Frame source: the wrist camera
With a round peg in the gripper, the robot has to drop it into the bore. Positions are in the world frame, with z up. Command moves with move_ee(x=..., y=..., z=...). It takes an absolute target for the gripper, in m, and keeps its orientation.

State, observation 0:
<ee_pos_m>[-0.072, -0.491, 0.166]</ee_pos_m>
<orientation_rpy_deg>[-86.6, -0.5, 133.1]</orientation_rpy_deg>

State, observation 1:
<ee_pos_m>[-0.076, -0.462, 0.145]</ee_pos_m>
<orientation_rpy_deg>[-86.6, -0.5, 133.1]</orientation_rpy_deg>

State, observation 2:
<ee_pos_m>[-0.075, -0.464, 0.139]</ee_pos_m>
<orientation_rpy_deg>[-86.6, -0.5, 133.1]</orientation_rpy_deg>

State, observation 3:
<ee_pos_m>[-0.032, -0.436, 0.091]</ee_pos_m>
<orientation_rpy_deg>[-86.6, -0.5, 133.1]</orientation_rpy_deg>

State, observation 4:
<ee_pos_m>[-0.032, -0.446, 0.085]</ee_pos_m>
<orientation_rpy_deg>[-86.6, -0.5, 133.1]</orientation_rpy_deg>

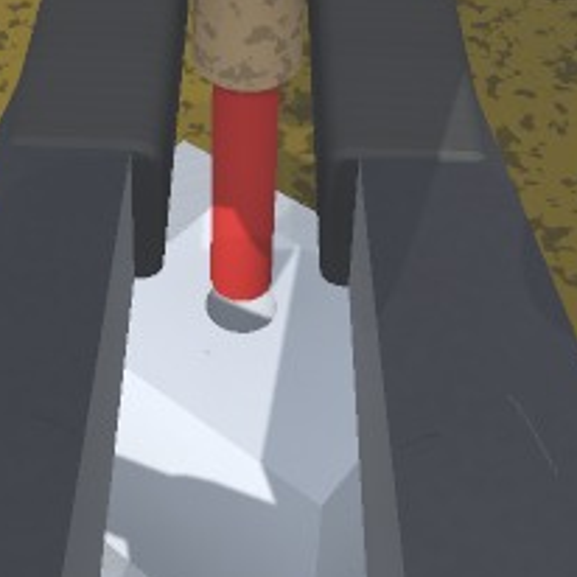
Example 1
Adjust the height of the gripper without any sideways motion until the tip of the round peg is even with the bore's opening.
move_ee(x=-0.032, y=-0.446, z=0.085)
